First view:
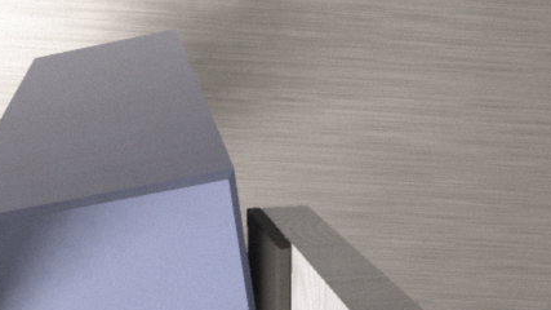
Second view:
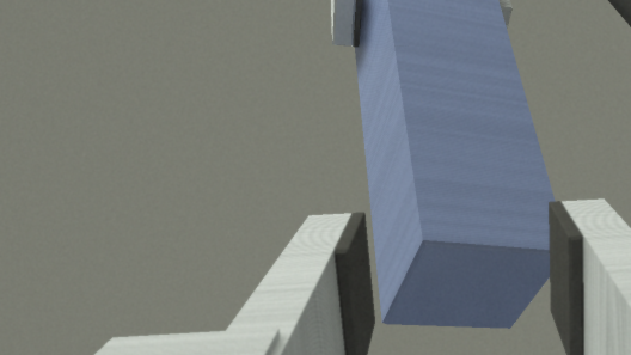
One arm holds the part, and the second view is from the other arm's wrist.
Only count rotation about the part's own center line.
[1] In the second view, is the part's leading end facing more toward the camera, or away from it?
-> toward
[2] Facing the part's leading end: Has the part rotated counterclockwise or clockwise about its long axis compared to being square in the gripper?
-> clockwise
